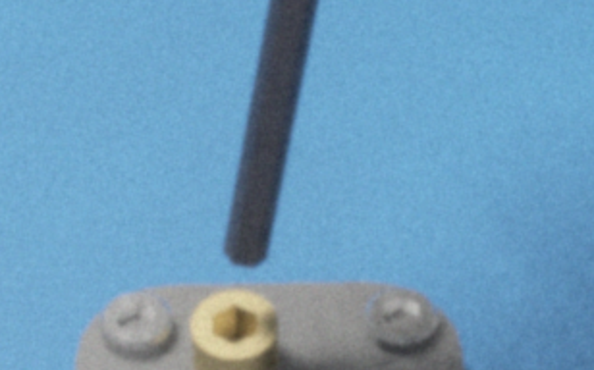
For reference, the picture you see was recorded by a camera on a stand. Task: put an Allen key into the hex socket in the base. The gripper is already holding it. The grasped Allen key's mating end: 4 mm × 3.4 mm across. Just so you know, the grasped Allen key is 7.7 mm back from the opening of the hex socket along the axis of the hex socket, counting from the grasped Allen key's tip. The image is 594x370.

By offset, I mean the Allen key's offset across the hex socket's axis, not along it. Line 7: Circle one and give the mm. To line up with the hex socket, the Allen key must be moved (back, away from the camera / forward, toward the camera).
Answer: Forward, toward the camera, 1 mm
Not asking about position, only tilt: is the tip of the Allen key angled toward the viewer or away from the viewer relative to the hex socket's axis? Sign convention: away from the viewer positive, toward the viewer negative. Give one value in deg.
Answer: -13
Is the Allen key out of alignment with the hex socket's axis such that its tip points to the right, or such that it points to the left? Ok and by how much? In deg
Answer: Left, 10°
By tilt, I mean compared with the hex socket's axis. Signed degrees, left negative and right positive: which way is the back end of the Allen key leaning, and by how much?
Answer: +10°
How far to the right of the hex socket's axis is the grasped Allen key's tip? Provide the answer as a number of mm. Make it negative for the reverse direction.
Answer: +1
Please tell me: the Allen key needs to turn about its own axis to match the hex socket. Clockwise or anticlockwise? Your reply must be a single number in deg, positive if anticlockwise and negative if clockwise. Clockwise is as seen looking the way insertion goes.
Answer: -23
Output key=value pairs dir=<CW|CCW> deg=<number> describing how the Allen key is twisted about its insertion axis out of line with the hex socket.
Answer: dir=CCW deg=23
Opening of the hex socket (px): [234, 324]
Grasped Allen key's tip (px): [244, 257]
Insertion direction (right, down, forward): [-0.02, 0.65, 0.76]
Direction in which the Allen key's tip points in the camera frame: [-0.18, 0.80, 0.57]
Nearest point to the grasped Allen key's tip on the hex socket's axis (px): [233, 268]
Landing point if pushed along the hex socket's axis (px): [245, 313]
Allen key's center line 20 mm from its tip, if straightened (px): [240, 94]
